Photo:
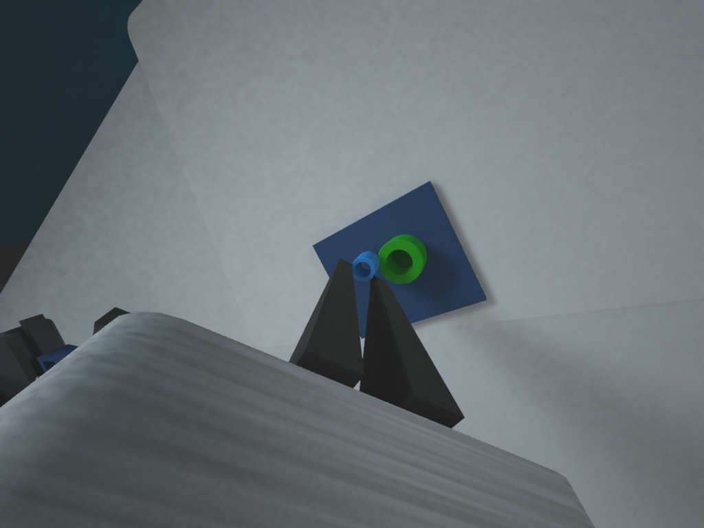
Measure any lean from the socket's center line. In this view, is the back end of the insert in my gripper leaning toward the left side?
No
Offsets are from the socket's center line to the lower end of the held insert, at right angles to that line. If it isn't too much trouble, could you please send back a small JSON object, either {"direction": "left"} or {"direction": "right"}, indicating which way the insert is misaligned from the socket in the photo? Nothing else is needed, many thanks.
{"direction": "left"}
